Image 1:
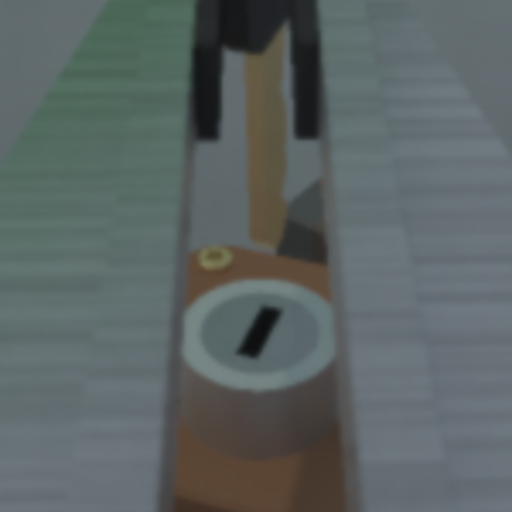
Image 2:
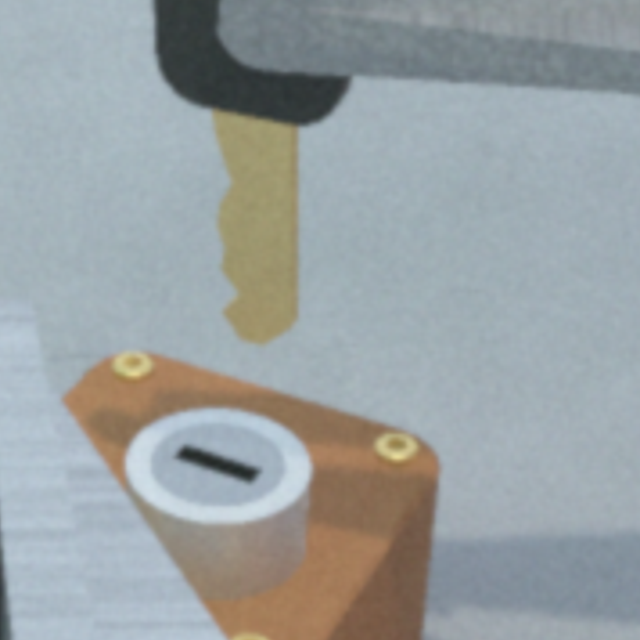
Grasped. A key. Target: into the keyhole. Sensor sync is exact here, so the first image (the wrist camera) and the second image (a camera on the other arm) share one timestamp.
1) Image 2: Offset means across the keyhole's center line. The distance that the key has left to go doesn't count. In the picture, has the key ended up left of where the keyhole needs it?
No
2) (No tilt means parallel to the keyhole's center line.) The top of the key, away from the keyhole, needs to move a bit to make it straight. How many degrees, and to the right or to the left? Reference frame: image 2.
2.5° to the right
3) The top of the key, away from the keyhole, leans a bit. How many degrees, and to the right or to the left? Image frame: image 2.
2.5° to the left
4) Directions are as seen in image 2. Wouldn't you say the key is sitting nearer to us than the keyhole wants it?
No
